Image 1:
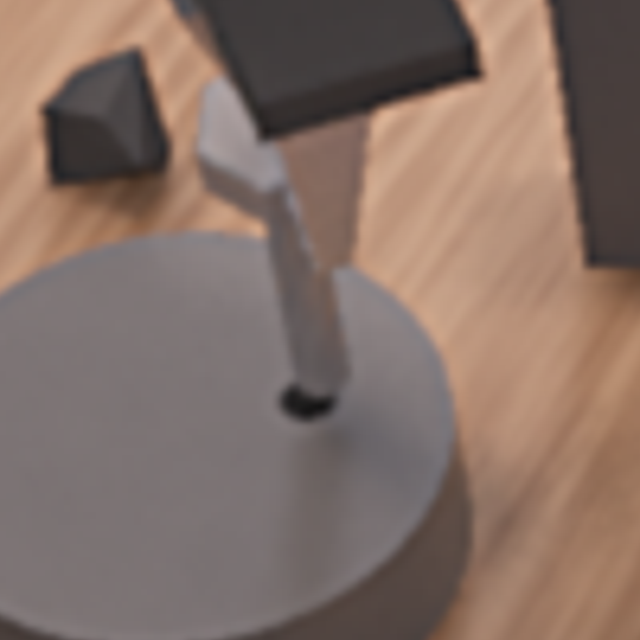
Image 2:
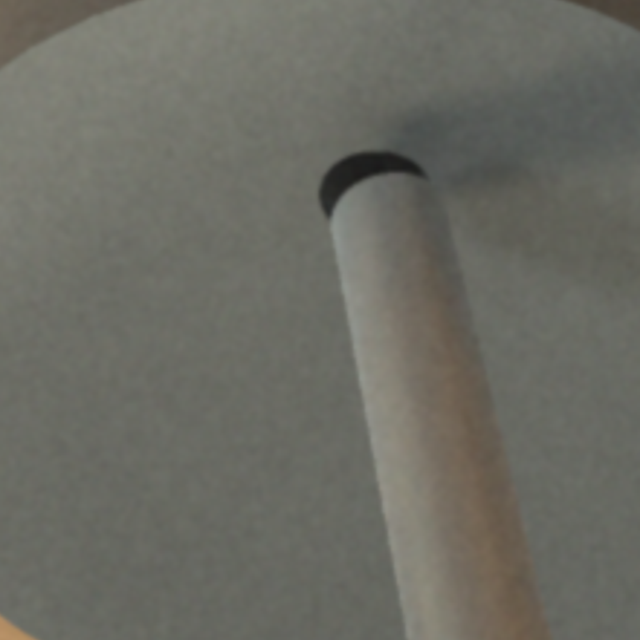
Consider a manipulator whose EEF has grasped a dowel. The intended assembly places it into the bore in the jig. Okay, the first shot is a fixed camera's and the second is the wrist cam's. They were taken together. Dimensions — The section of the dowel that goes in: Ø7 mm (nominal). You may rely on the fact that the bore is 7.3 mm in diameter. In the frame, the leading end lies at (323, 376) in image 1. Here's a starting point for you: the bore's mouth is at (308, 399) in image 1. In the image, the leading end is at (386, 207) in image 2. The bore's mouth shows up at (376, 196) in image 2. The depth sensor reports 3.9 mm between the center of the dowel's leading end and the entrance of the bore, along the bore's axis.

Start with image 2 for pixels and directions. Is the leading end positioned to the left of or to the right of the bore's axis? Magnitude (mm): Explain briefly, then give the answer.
Leading end at (386, 207), bore at (376, 196)
Gap along the axis ≈ 3.9 mm
Pushed straight in, it lands at (388, 166)
Its miss has a component of 10.6 px to the right
Scale that way ≈ 16.09 px/mm
Offset = 10.6 / 16.09 = 0.7 mm
Answer: 0.7 mm right

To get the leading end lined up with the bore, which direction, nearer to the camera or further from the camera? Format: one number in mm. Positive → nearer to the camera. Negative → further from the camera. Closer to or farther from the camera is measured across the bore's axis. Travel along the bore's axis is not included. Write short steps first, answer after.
Image 2: leading end at (386, 207), bore at (376, 196)
Image 1: leading end at (323, 376), bore at (308, 399)
Let g be the gap along the axis, d the offset away from image 2's camera, and s the offset to the right in image 2
s ≈ 0.7 mm
In image 2 it looks 0.7 mm out along the axis: 0.64 g + 0.77 d = 0.7
In image 1 it looks 2.4 mm across the axis (right is positive): -1.0 d + 0.09 s = 2.4
Solving: g = 3.9 mm, d = -2.3 mm
Answer: -2.3

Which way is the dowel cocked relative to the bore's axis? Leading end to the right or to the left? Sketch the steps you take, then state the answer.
Leading end at (386, 207)
30 mm back along its center line: (468, 587)
If it were straight, that would be at (367, 588)
The difference has a component of 100.7 px to the right
At about 19.7 px/mm, that's 100.7 / 19.7 = 5.1 mm
Its tail end leans asin(5.1 / 30) = 10° that way, so its leading end points to the left
Answer: left
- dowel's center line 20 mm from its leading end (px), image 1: (304, 282)
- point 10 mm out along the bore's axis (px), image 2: (370, 304)
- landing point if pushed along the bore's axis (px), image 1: (328, 398)

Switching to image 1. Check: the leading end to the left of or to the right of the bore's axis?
right
